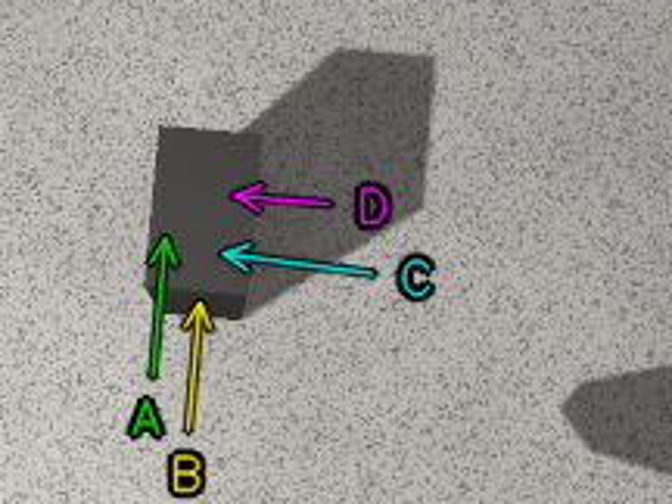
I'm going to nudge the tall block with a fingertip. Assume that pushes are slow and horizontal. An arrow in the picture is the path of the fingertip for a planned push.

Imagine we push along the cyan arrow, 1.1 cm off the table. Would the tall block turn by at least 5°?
No
